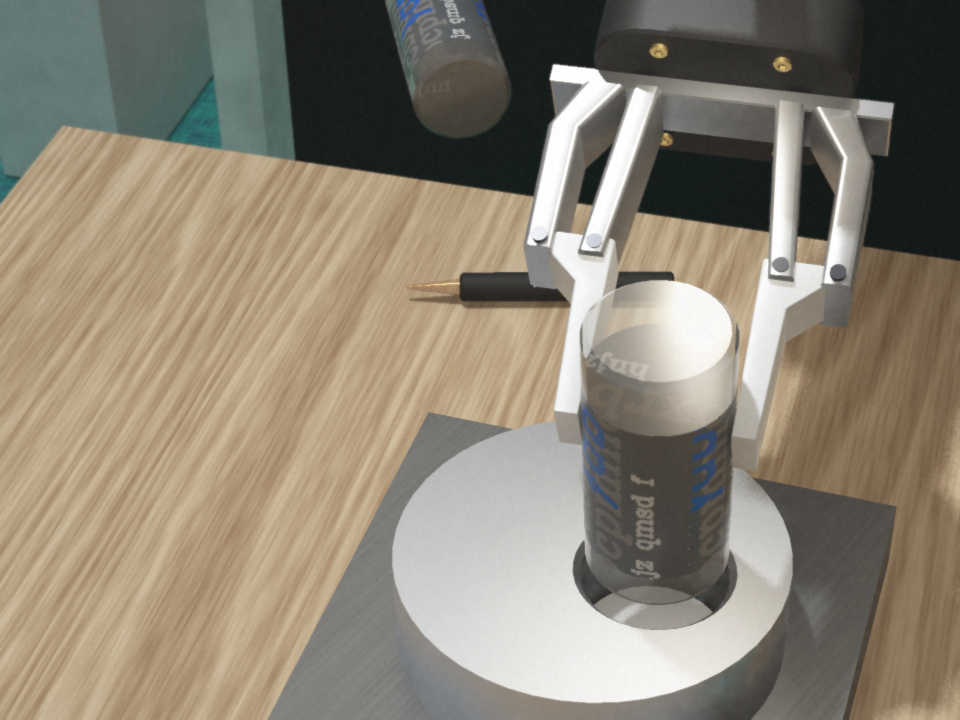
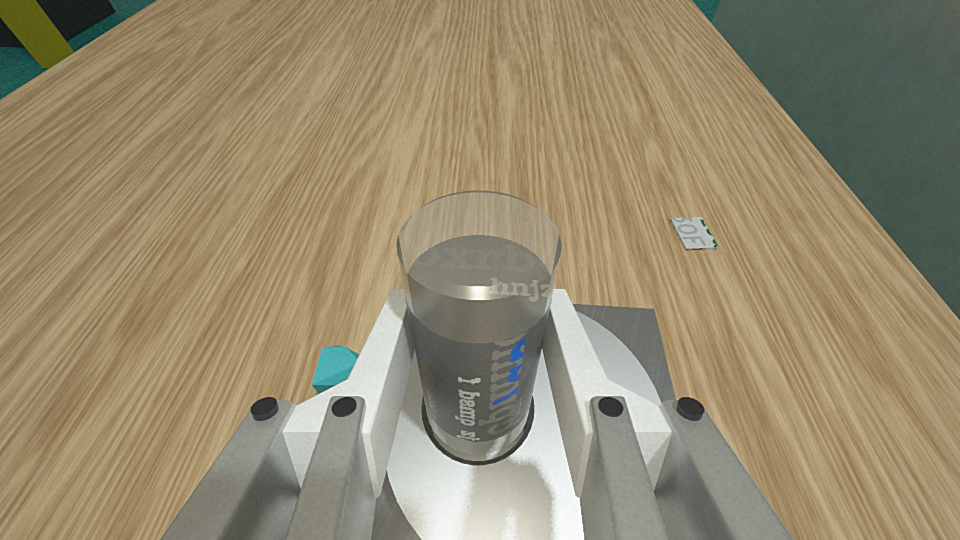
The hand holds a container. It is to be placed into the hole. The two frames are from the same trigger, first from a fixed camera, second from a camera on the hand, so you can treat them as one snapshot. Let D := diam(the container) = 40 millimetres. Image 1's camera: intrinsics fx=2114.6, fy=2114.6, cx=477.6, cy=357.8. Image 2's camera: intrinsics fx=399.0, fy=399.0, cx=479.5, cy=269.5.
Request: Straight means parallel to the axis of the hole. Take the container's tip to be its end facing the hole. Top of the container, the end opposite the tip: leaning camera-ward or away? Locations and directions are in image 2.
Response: Away
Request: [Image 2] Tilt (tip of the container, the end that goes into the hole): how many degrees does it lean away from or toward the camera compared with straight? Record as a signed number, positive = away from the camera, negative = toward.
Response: -6°
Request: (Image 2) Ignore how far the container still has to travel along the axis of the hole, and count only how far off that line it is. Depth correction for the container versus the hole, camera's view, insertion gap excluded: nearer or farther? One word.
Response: farther
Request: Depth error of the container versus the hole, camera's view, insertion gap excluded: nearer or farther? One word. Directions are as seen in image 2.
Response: nearer
